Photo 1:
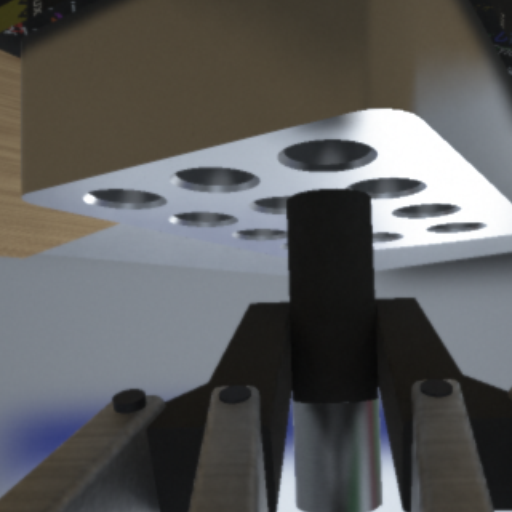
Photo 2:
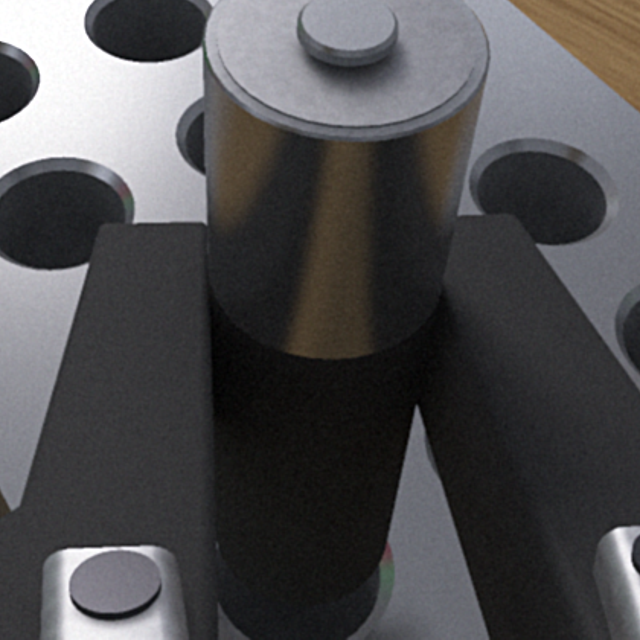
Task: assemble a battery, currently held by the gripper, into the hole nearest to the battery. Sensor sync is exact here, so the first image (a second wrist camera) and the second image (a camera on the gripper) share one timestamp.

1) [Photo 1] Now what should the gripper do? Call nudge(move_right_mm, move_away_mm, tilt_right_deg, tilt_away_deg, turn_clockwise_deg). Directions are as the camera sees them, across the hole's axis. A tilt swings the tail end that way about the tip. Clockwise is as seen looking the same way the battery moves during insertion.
nudge(0.0, -0.2, 0, 0, 0)
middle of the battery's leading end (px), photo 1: (328, 198)
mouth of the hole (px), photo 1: (327, 157)
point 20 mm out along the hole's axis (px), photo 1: (330, 249)
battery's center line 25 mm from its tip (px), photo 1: (332, 314)
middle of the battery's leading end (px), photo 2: (301, 525)
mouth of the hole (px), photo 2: (297, 566)
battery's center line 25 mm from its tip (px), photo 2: (313, 392)
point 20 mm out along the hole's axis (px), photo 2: (307, 474)
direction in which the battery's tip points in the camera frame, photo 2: [-0.03, 0.64, 0.77]
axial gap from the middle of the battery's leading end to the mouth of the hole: 9 mm
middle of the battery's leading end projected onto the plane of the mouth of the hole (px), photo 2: (297, 564)
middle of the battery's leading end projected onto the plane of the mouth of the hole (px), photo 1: (327, 157)
